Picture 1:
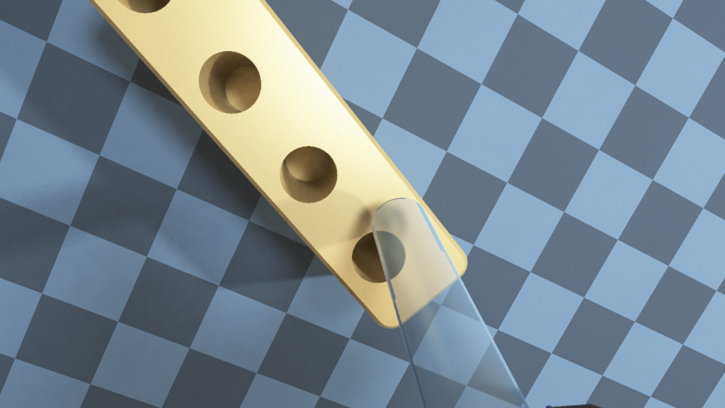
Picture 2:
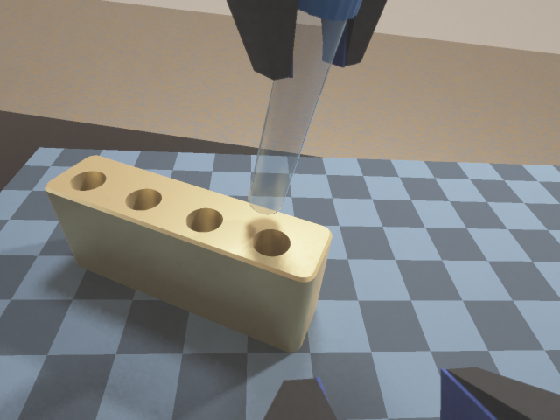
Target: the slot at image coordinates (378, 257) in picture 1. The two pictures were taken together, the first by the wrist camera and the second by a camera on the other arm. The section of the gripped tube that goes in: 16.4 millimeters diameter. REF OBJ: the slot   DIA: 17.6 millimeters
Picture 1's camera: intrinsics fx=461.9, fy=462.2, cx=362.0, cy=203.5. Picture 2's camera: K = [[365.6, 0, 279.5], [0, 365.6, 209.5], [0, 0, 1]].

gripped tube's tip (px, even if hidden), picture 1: (398, 221)
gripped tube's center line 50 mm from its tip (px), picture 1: (447, 343)
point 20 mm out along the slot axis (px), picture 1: (390, 279)
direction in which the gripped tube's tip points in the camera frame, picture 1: [-0.12, -0.45, 0.89]
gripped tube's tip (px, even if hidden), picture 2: (265, 201)
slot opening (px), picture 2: (271, 242)
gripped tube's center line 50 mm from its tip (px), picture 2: (288, 117)
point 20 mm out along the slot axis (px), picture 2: (274, 208)
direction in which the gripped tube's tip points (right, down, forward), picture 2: [-0.20, 0.58, 0.79]
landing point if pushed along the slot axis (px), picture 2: (264, 220)
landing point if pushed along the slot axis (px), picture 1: (391, 212)
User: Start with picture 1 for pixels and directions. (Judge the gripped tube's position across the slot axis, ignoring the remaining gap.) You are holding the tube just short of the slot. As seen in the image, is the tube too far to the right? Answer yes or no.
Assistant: Yes
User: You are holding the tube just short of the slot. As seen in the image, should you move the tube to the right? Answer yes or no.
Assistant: No
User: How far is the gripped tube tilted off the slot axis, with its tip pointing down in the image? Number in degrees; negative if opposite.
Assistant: -15.1
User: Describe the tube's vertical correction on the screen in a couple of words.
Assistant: Move it down
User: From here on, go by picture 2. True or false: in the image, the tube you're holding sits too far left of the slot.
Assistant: True
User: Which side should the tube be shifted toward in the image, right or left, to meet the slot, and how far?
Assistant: Right, 4.1 mm
